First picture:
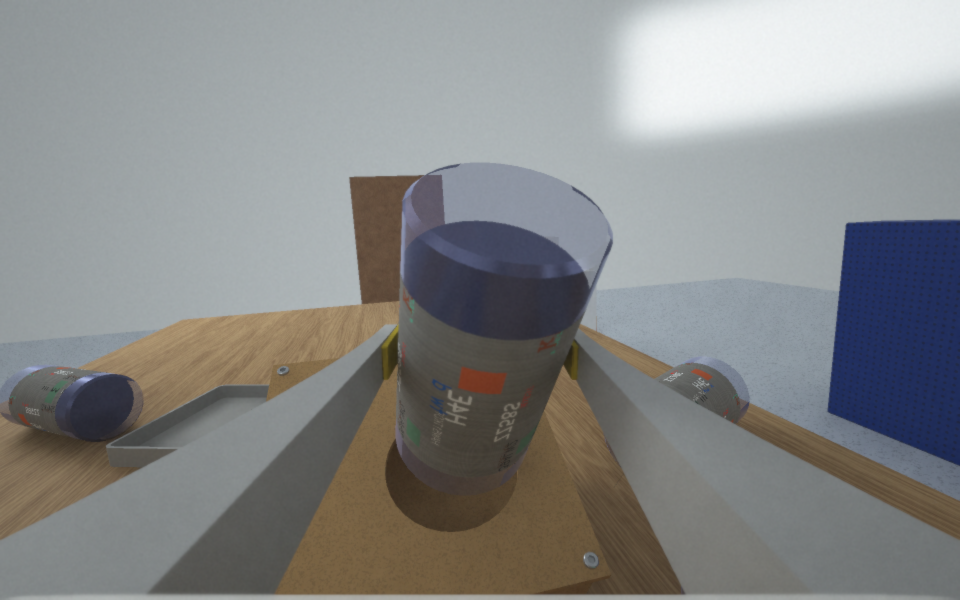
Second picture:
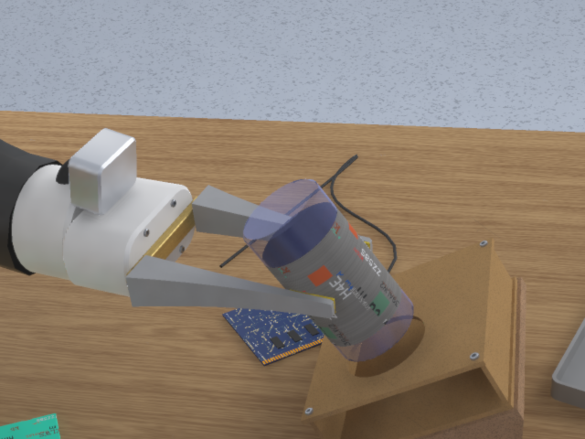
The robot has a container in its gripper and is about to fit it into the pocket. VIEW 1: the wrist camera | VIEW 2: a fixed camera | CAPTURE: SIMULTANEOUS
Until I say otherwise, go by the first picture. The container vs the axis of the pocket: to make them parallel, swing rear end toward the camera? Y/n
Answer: No
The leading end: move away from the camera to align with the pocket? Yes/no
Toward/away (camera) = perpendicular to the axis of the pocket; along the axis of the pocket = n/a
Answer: No
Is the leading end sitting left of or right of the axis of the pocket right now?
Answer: Right
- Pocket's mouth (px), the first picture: (452, 463)
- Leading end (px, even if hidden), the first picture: (462, 432)
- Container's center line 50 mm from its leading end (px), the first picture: (479, 349)
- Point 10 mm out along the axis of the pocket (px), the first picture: (452, 449)
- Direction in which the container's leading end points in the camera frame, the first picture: [-0.14, 0.75, 0.65]
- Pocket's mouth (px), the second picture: (385, 345)
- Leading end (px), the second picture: (378, 330)
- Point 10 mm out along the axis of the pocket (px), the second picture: (377, 333)
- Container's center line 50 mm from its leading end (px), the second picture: (331, 273)
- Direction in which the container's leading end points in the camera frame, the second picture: [0.59, 0.71, 0.39]
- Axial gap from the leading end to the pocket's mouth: 1.48 cm
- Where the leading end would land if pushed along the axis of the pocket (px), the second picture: (390, 347)
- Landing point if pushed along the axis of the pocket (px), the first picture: (460, 452)
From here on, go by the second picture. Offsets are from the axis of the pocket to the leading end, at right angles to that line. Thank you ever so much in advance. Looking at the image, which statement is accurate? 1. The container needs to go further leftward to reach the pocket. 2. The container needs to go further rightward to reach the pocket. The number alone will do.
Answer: 1
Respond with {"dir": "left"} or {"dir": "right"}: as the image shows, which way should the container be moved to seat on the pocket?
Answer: {"dir": "left"}
